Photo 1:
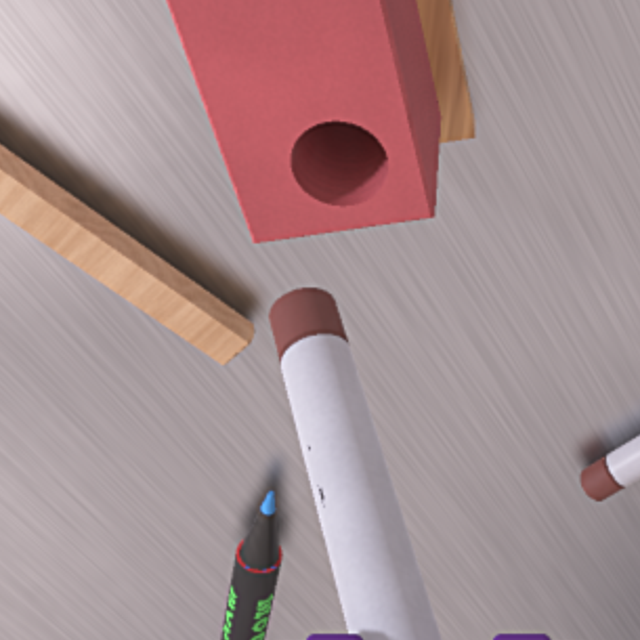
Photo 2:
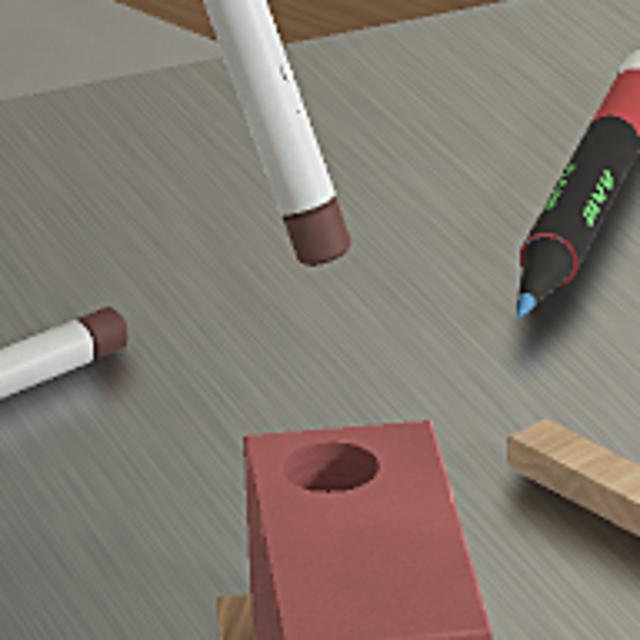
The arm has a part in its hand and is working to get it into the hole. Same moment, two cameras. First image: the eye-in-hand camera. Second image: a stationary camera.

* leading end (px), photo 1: [301, 306]
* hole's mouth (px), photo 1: [339, 164]
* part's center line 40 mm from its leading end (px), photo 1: [375, 567]
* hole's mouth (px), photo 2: [330, 467]
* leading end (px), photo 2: [327, 256]
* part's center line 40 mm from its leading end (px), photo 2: [242, 22]
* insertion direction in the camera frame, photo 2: [0.01, 0.87, 0.50]
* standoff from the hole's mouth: 40.3 mm
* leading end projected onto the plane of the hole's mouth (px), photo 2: [334, 474]
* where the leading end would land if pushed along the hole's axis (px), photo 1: [334, 152]

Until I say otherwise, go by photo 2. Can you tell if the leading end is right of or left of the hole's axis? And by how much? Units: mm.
right, 0.5 mm

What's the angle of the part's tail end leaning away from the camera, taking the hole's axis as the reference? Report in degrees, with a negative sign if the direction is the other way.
12

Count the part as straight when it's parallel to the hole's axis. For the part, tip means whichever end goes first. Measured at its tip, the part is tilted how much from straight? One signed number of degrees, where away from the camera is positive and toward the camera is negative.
-12°

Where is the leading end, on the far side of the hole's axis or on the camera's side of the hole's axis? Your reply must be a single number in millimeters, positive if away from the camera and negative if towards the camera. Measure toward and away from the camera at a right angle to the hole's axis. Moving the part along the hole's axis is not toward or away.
-2.3
